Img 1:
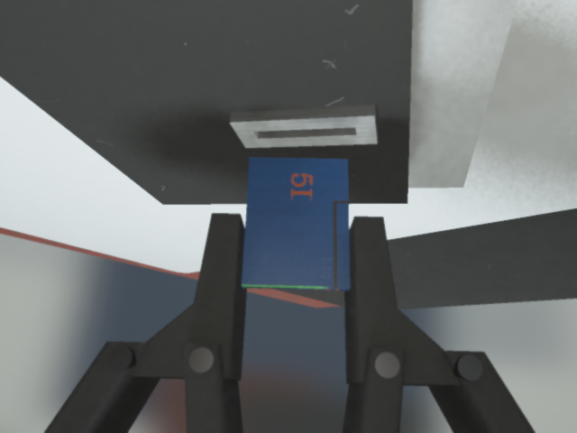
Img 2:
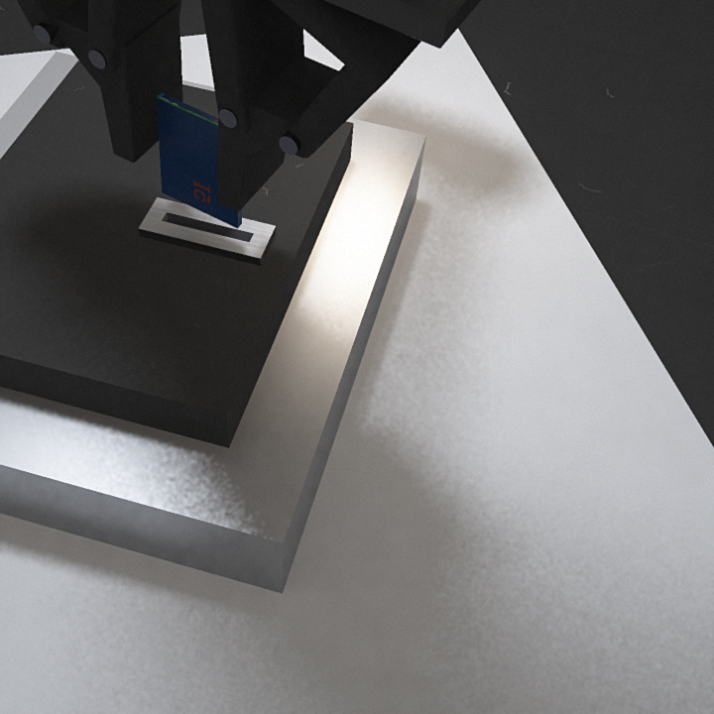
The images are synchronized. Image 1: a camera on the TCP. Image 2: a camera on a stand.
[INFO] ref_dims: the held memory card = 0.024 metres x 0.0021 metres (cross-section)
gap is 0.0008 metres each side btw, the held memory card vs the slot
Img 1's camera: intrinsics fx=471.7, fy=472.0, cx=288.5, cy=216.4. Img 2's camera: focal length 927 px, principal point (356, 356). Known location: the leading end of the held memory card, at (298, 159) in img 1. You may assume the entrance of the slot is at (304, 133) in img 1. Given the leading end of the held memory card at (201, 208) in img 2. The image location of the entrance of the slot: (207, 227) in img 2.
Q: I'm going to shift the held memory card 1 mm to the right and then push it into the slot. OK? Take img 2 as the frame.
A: No. Tilt the held memory card's rear end 3 degrees to the left, pivoting on its leading end. Twist it 12 degrees anticlockwise, as seen from its rear end. Then make that move, and push it straight in.
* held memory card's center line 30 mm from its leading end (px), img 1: (295, 279)
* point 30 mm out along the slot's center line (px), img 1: (295, 249)
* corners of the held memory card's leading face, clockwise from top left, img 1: (249, 156), (347, 158), (347, 162), (250, 160)
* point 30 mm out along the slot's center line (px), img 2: (200, 140)
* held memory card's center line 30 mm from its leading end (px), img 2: (200, 119)
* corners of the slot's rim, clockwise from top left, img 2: (166, 212), (253, 233), (249, 242), (161, 220)
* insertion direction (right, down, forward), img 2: [-0.07, 0.61, 0.79]
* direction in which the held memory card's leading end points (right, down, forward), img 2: [-0.13, 0.60, 0.79]
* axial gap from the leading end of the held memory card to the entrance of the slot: 7 mm
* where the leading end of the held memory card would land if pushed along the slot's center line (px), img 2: (203, 227)
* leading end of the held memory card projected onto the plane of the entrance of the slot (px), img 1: (300, 134)
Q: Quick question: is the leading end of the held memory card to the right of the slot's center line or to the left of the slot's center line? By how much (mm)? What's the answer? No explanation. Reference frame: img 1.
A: left, 1 mm
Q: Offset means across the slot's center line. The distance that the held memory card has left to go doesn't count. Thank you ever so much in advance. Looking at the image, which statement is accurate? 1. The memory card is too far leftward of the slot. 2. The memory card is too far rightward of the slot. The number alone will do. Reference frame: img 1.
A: 1
